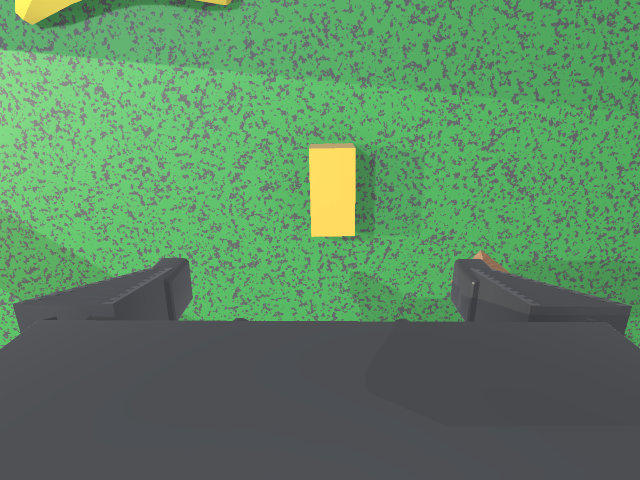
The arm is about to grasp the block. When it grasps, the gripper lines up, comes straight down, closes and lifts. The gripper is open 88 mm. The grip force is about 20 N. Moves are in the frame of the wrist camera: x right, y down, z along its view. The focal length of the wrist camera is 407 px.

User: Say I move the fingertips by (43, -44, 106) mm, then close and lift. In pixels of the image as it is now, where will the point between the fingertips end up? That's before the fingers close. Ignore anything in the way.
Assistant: (392, 188)

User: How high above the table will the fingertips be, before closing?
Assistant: 19 mm

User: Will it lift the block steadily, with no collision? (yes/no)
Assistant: no

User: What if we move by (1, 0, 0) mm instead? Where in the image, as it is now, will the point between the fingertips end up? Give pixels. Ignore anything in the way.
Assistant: (324, 279)

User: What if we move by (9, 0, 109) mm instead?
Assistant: (335, 262)
